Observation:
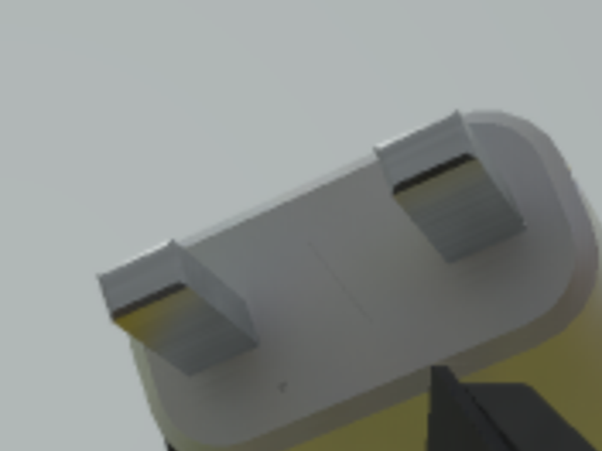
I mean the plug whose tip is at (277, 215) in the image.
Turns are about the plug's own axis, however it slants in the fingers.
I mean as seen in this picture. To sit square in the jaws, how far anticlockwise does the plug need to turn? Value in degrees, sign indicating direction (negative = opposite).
-7

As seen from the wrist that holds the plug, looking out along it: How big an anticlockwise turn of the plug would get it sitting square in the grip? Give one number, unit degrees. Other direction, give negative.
7
